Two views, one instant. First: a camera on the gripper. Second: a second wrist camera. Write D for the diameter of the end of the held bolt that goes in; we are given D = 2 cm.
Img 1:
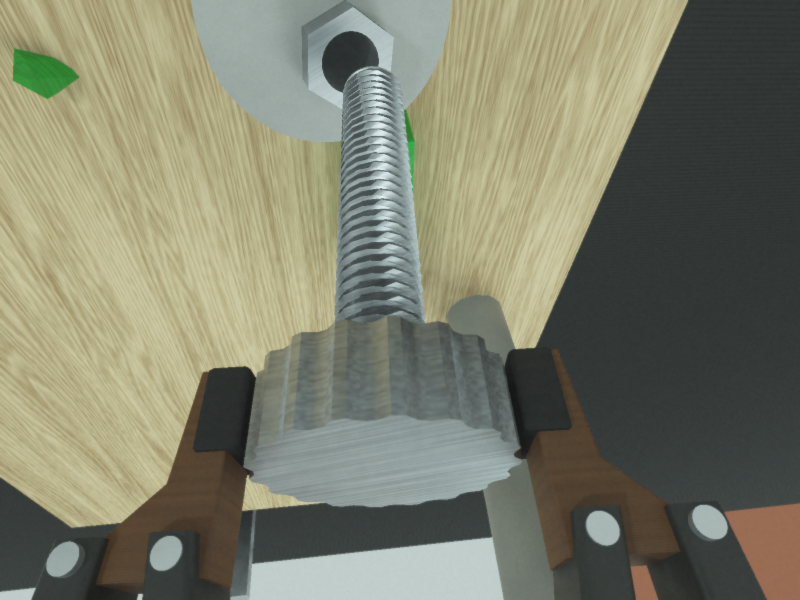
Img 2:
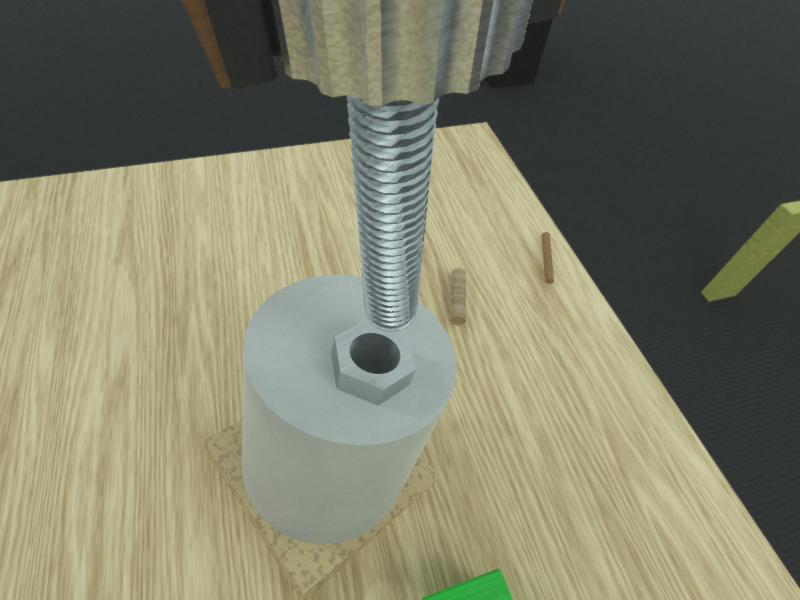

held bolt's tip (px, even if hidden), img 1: (372, 93)
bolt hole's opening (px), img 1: (350, 63)
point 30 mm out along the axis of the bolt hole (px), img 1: (374, 92)
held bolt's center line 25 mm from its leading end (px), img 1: (374, 139)
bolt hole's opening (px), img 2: (375, 352)
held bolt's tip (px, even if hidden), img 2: (390, 309)
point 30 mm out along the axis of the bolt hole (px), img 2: (390, 302)
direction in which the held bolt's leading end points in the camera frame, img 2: [-0.01, 0.52, 0.85]
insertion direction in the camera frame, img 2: [-0.22, 0.70, 0.68]
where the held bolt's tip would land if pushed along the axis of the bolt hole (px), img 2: (376, 355)
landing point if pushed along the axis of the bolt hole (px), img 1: (351, 67)
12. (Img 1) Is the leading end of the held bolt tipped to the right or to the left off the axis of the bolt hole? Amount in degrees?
15.6 degrees right
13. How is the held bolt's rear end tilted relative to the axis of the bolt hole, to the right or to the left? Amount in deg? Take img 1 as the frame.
15.6 degrees left
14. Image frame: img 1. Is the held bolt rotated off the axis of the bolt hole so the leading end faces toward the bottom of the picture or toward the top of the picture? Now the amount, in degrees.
9.9 degrees up
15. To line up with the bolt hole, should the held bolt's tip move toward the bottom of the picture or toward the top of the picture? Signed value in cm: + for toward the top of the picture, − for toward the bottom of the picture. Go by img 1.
0.14
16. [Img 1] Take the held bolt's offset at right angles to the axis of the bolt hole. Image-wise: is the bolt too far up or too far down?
Too far down
